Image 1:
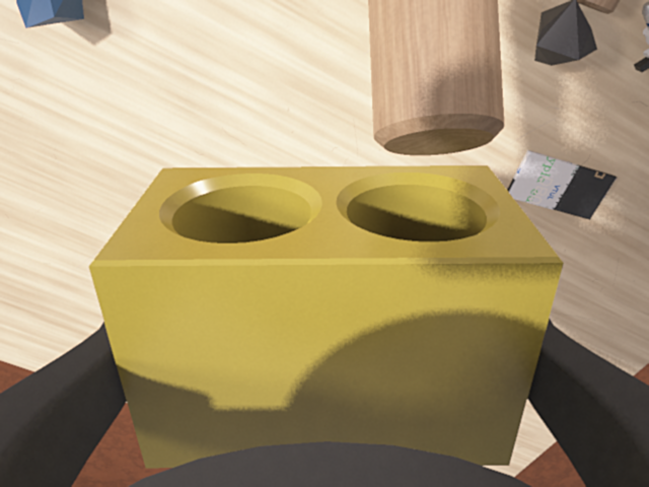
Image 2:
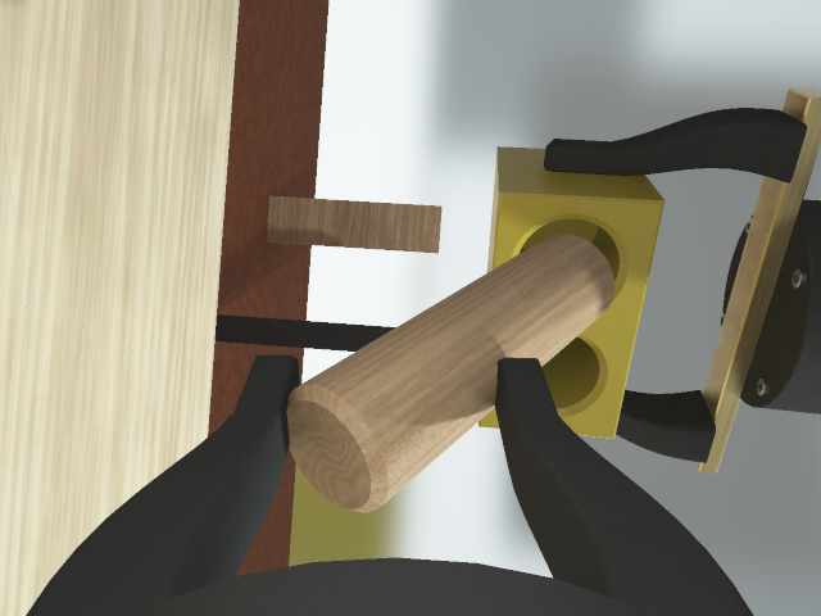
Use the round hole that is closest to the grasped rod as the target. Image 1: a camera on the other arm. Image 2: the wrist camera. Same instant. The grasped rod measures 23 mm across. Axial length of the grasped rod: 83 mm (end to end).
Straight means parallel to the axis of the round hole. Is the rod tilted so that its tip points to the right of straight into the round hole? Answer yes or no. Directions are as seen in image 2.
yes
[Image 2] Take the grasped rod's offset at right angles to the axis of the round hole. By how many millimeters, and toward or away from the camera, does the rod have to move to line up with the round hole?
3.0 mm away from the camera.
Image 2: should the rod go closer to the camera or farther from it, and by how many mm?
farther from the camera, 3.0 mm
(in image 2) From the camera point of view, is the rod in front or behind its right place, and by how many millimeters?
In front, 3.0 mm
